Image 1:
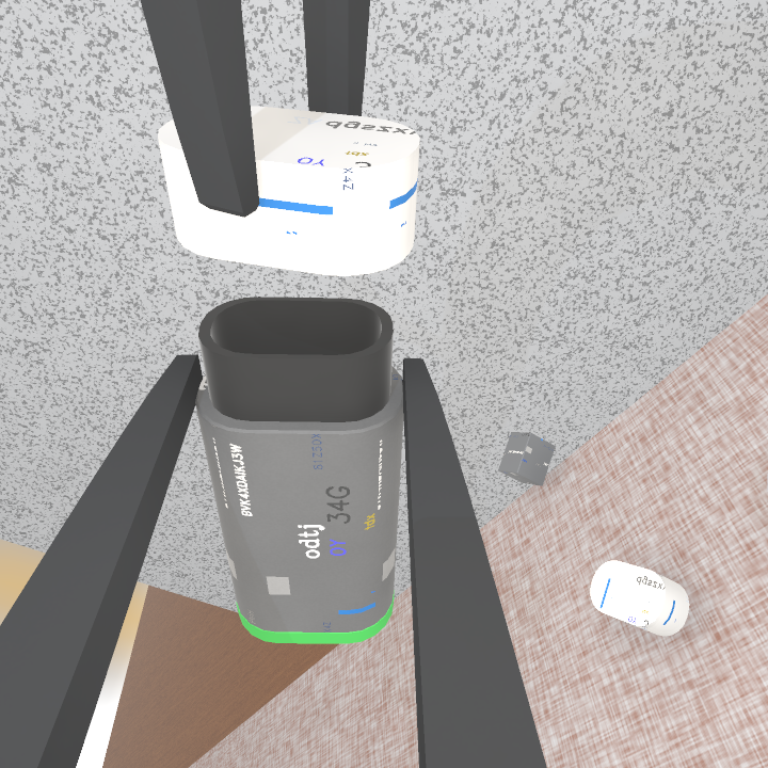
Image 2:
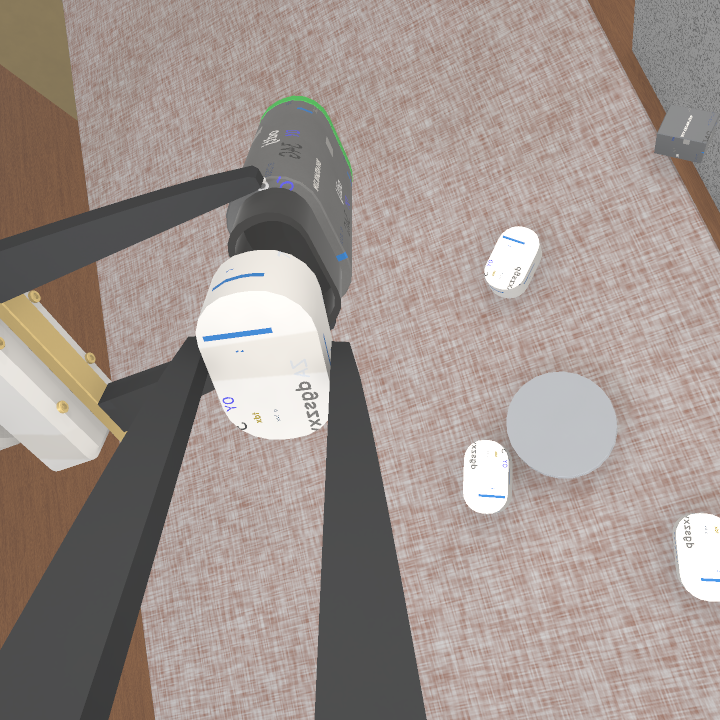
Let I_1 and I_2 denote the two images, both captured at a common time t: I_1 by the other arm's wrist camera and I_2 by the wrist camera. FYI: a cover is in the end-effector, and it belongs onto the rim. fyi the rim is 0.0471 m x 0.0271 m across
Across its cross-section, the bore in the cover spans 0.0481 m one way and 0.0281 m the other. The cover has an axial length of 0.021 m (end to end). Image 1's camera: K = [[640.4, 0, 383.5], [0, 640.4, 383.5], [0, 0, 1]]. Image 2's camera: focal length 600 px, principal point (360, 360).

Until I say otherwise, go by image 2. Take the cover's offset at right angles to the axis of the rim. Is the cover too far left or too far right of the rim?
left
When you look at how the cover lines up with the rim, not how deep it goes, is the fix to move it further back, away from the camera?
No
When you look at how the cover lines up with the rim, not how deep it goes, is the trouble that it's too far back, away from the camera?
Yes
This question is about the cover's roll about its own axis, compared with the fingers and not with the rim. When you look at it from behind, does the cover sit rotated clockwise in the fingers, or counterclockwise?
counterclockwise
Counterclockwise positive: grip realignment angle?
-12°
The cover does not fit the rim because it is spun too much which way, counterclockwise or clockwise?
clockwise
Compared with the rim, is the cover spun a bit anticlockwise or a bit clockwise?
clockwise
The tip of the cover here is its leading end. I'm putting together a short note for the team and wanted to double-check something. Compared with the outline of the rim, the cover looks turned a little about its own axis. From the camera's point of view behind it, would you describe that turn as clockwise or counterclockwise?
Clockwise
